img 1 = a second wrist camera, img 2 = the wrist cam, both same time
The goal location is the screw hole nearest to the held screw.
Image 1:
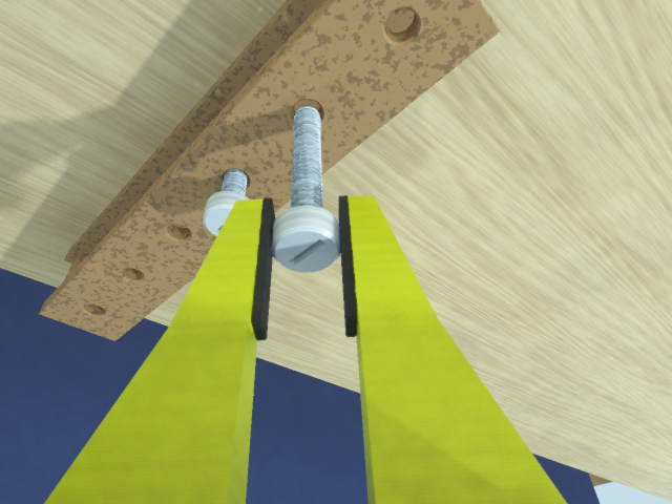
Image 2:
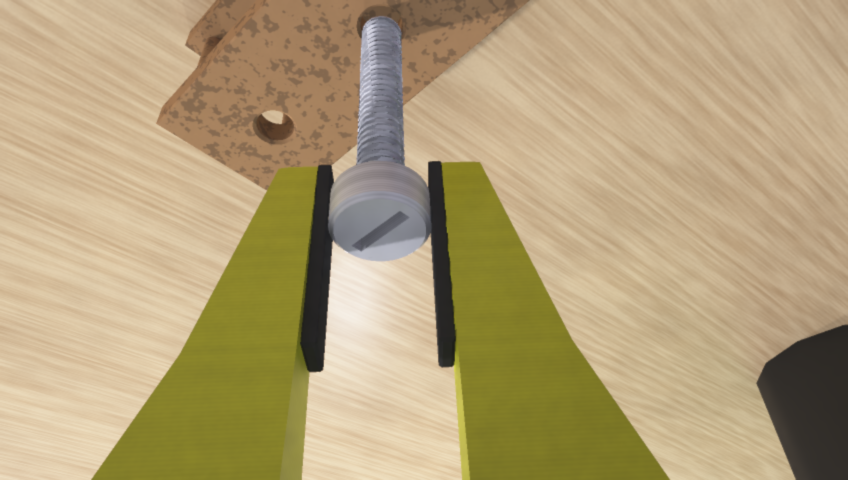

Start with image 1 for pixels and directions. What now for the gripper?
It's lined up and straight, so push it straight in.
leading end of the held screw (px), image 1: [307, 117]
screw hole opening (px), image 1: [307, 113]
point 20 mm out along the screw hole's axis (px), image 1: [307, 154]
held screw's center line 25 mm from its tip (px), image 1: [307, 170]
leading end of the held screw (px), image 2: [381, 32]
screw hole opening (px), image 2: [381, 27]
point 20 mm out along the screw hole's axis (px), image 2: [381, 85]
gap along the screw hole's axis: 2.0 mm
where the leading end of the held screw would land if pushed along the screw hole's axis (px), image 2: [381, 27]
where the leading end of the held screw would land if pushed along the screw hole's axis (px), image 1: [307, 113]
